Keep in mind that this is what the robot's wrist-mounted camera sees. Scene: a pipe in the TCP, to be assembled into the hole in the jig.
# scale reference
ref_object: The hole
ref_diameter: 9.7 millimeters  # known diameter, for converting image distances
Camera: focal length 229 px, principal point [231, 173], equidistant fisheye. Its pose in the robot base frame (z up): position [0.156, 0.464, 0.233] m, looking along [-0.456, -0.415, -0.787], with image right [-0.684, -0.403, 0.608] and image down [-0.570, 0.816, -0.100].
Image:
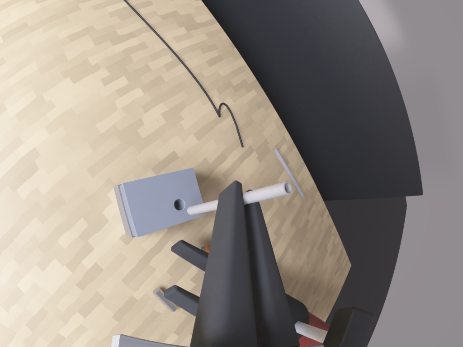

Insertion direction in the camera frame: [-0.59, 0.18, 0.79]
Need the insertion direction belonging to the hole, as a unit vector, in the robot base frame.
[-0.06, 0.06, -1.00]
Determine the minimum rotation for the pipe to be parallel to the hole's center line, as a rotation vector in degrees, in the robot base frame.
[-4, 0, 0]
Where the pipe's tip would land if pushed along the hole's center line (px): [186, 211]
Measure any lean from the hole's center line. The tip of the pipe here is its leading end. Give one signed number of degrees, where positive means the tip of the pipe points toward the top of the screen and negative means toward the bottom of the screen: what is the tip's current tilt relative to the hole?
-3
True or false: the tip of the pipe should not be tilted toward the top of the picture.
False
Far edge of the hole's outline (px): [184, 204]
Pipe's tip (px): [190, 210]
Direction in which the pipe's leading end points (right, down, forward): [-0.61, 0.24, 0.76]
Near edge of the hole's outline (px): [174, 205]
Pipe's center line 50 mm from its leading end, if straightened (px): [223, 207]
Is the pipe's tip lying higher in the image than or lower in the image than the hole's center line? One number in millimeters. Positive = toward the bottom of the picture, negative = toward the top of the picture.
6.3
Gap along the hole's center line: 8.7 mm
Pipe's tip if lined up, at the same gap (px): [183, 204]
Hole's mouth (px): [179, 204]
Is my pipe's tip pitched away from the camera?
No.
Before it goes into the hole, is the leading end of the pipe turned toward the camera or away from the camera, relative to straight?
toward
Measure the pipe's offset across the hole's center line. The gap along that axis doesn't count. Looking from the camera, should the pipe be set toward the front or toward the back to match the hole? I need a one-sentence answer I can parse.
It should be set toward the front.
